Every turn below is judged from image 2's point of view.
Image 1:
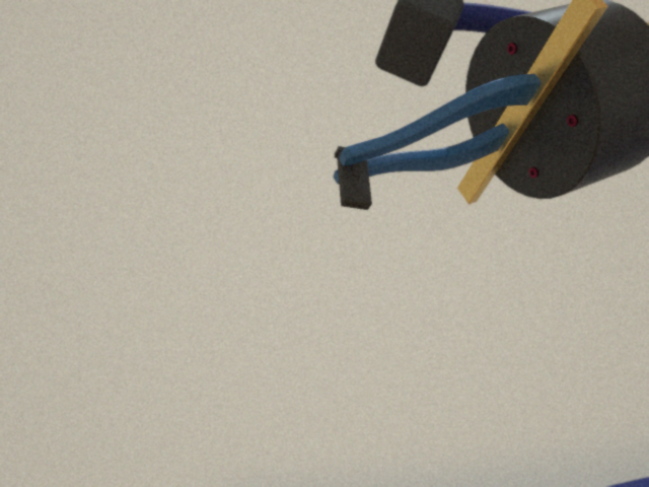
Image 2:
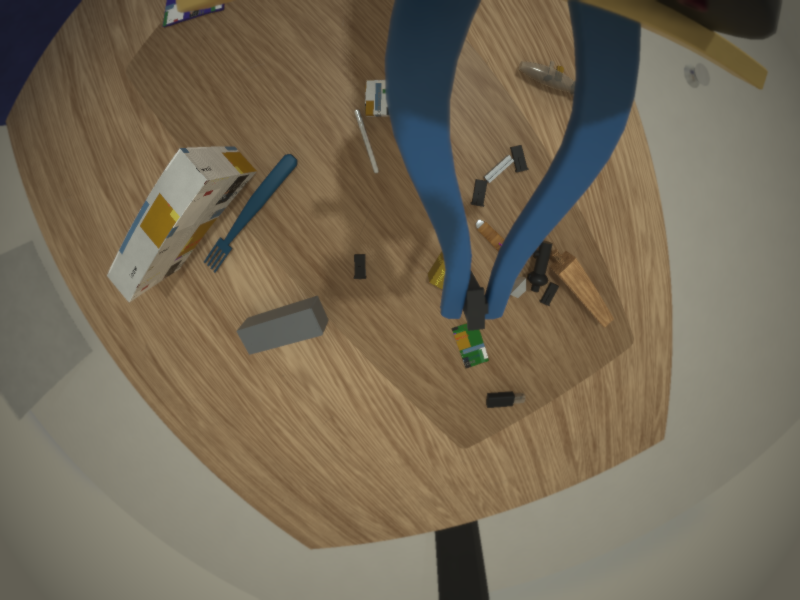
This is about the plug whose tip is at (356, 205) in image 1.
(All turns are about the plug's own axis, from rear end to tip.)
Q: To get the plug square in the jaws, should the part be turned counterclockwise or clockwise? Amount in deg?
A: clockwise, 7°
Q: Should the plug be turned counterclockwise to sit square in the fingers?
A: no
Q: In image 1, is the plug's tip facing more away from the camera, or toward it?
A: toward
